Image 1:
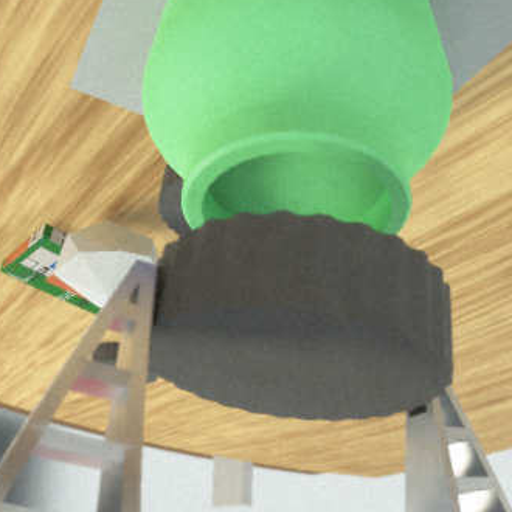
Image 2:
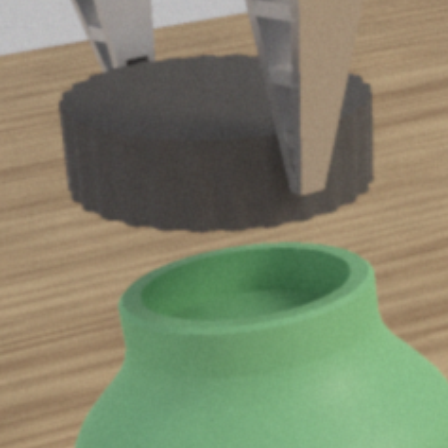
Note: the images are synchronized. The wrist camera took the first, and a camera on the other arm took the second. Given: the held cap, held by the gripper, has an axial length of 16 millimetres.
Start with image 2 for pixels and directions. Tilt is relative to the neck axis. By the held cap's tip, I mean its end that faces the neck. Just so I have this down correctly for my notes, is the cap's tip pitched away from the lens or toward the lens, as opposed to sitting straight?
Away
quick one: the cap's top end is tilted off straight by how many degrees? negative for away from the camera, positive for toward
+4°
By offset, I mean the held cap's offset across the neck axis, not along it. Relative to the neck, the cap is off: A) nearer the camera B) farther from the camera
A
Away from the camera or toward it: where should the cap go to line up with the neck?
Away from it
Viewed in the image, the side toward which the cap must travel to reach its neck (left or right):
Right
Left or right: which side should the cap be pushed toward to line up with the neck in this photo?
right
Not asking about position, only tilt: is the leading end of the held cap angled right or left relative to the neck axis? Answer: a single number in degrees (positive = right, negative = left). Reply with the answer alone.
-5
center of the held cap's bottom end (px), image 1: (301, 299)
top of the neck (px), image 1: (296, 215)
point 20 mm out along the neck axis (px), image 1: (296, 297)
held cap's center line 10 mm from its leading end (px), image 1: (296, 346)
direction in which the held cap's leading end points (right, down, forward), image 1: [0.07, -0.79, 0.61]
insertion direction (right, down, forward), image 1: [-0.03, -0.80, 0.60]
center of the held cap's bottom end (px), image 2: (222, 179)
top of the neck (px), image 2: (245, 282)
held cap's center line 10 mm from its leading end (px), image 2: (219, 127)
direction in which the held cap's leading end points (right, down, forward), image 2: [0.00, 0.87, 0.49]
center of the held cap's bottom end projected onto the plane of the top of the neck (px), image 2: (238, 284)
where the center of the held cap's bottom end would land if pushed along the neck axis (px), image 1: (301, 211)
